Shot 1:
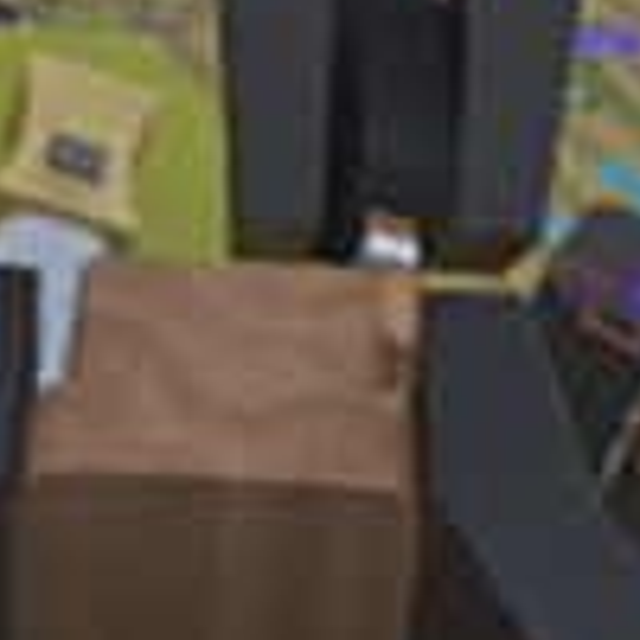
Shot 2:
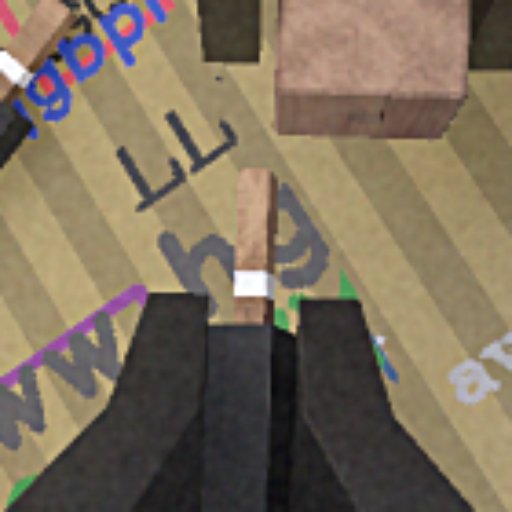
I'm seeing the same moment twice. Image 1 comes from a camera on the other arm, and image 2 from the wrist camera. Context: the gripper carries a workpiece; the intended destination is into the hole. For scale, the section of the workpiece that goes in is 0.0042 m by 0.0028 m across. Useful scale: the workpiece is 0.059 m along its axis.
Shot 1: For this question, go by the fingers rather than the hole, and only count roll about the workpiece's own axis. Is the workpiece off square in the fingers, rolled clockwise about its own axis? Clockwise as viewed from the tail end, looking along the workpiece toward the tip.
no

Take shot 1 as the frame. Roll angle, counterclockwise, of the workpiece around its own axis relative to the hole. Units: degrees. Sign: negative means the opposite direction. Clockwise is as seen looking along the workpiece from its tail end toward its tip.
13
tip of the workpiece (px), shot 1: x=387, y=365
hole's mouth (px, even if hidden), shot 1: x=222, y=396
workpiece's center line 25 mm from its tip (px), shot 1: x=379, y=170
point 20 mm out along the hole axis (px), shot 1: x=232, y=229
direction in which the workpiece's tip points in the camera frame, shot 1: [-0.04, 0.57, -0.82]
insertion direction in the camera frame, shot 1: [-0.04, 0.57, -0.82]
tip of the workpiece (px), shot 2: x=259, y=172
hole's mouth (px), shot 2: x=364, y=117
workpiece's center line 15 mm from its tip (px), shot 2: x=253, y=333
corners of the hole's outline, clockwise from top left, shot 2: x=347, y=111, x=385, y=112, x=380, y=124, x=344, y=123
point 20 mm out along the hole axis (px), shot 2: x=357, y=333
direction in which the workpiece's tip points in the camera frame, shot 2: [0.04, -1.00, 0.01]
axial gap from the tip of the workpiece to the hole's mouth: 5.3 mm
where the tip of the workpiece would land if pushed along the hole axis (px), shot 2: x=261, y=115
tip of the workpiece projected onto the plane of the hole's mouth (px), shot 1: x=389, y=413

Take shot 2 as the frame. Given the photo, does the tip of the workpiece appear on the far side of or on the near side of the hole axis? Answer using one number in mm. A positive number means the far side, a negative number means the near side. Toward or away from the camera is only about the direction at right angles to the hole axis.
0.1
